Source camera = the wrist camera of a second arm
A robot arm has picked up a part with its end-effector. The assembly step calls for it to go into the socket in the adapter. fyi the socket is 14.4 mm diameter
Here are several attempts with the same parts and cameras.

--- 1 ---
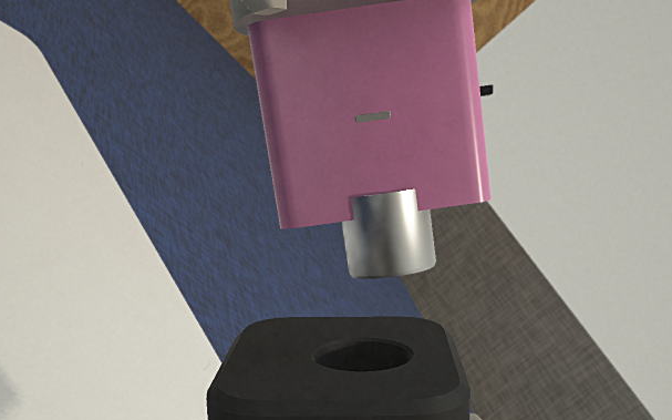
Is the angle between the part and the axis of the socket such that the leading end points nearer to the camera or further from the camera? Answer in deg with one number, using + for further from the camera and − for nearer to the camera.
-5
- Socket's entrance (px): (362,353)
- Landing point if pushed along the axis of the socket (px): (392,352)

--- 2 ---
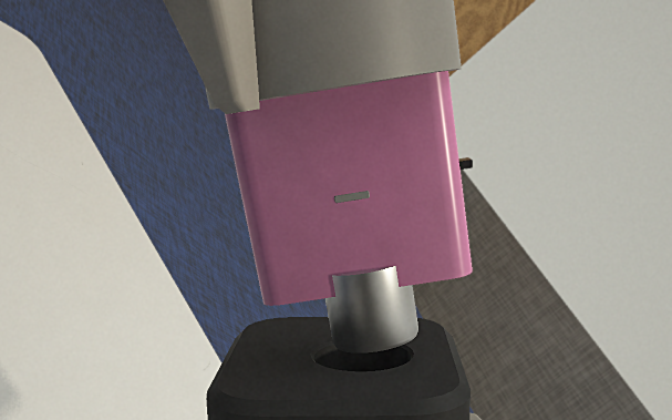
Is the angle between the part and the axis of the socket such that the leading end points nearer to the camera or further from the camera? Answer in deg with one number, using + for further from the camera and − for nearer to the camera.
-1
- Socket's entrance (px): (362,353)
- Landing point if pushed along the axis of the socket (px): (376,356)

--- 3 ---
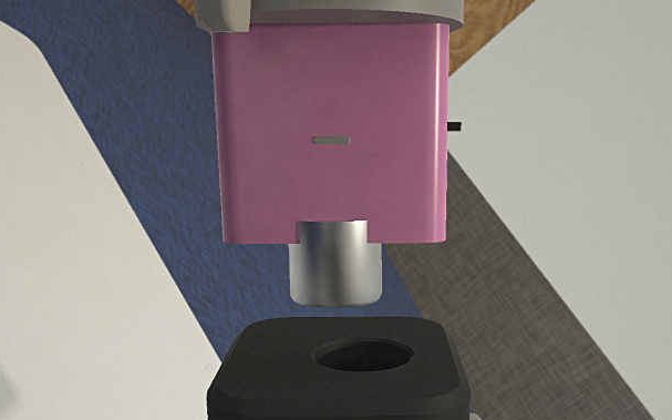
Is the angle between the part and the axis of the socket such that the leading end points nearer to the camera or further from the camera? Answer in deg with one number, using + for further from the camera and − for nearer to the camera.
-2
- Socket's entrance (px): (362,353)
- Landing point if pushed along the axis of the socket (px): (337,364)

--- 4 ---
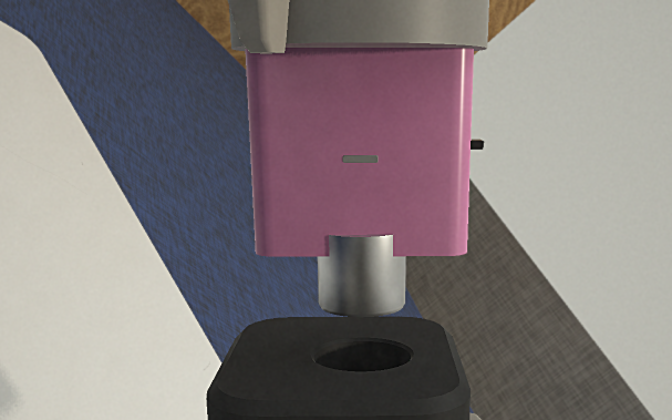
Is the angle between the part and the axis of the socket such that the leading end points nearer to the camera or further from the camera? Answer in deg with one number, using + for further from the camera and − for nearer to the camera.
0
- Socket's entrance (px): (362,353)
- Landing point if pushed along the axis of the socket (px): (362,353)

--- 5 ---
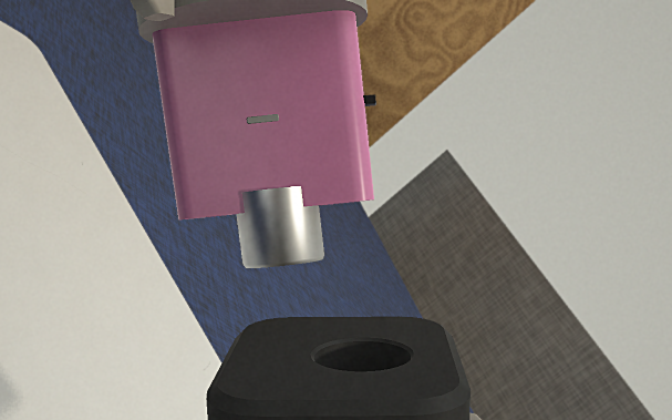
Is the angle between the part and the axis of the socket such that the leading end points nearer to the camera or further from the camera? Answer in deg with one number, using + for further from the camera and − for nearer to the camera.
-9
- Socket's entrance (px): (362,353)
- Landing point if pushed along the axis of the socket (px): (287,335)

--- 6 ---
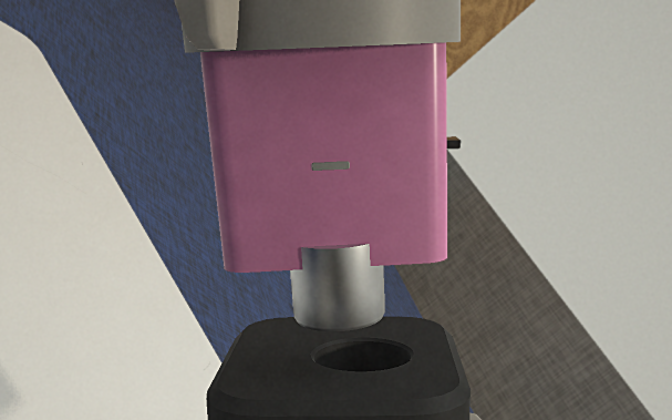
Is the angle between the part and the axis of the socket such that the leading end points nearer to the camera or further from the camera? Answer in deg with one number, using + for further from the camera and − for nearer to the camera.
3
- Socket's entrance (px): (362,353)
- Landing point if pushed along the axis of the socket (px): (340,366)

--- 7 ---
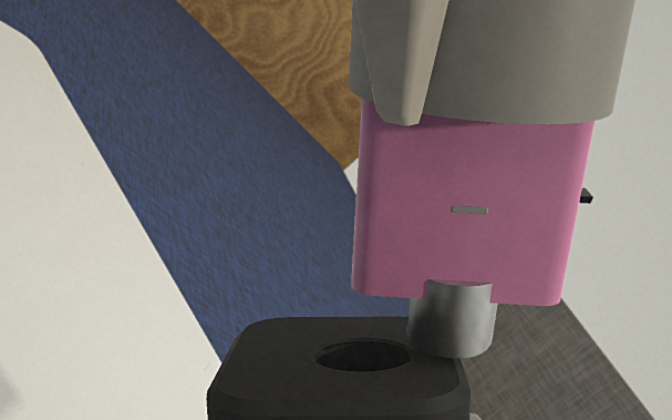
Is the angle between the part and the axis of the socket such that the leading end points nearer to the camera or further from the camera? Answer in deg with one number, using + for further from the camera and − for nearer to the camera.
9
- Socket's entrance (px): (362,353)
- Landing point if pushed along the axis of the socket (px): (448,352)

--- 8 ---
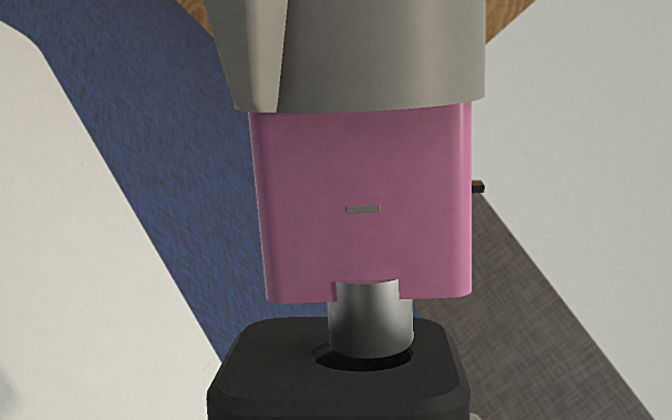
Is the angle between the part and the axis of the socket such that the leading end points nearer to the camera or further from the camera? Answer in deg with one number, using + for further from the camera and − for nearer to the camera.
3
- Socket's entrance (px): (362,353)
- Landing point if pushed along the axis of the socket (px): (371,349)
